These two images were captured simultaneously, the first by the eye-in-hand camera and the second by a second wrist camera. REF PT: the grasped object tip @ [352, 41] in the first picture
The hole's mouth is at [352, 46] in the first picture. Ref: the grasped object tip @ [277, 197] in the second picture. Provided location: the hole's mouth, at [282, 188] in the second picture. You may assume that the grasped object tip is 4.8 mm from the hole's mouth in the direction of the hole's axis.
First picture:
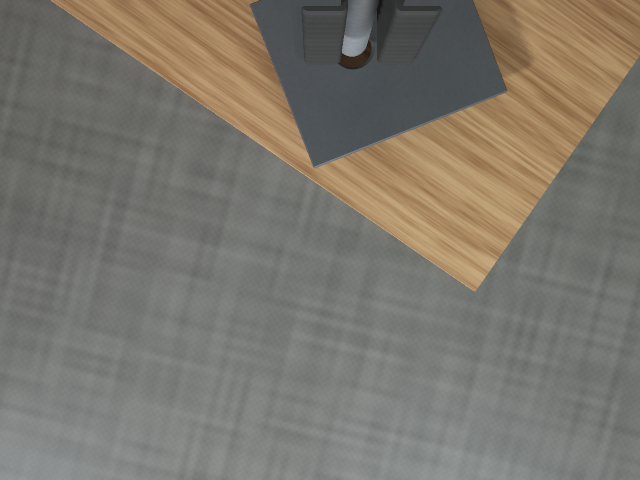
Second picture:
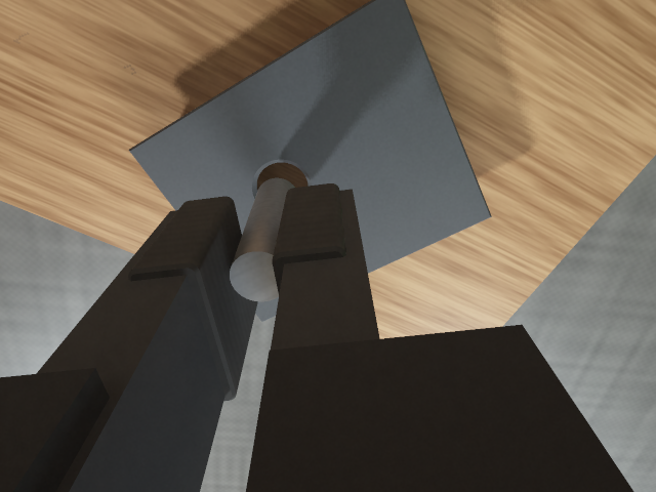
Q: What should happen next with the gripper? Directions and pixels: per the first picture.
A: It's lined up and straight, so push it straight in.
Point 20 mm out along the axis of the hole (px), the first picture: [359, 15]
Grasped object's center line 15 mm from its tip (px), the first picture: [356, 17]
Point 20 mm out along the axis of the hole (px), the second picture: [274, 224]
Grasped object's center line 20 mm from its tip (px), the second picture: [268, 237]
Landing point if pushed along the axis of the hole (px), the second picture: [279, 190]
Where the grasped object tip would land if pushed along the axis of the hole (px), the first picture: [350, 47]
